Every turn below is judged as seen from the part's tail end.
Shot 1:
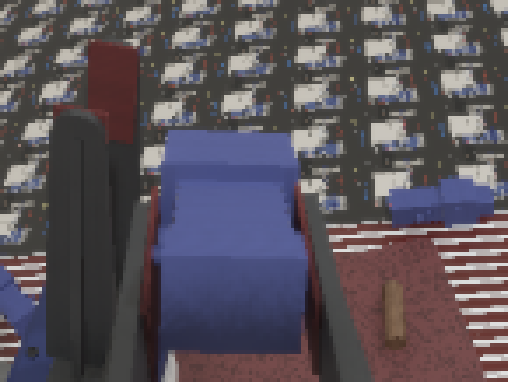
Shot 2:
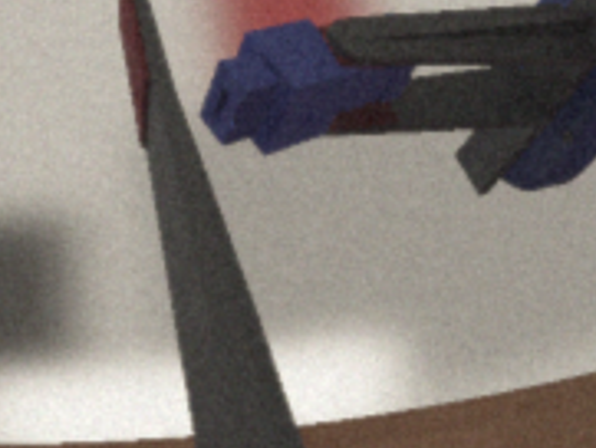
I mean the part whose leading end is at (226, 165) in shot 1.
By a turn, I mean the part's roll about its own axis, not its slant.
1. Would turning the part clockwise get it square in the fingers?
no
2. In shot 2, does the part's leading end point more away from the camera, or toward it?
toward
